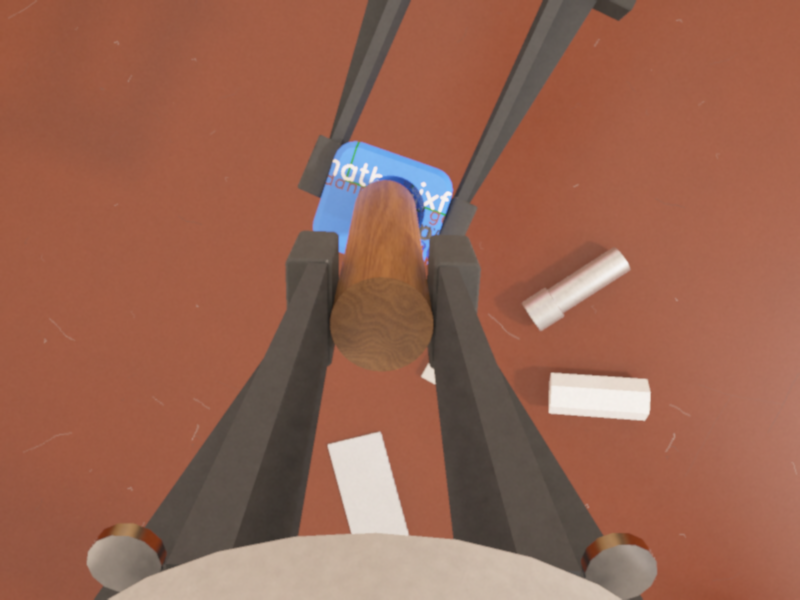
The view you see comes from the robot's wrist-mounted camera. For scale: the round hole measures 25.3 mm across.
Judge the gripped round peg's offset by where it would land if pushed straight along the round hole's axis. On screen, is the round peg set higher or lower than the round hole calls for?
lower
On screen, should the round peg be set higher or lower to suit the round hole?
higher
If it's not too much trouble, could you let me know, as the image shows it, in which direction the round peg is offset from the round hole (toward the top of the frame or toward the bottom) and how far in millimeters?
Toward the bottom of the frame, 1 mm
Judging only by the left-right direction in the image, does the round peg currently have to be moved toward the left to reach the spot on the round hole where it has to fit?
No
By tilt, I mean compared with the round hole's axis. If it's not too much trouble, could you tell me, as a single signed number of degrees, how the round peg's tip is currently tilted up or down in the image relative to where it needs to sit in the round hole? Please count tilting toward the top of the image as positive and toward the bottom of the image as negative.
+16°
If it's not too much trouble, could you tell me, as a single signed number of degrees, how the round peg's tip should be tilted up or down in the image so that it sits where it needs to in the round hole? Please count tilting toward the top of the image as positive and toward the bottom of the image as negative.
-16°
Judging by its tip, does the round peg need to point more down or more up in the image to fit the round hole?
down
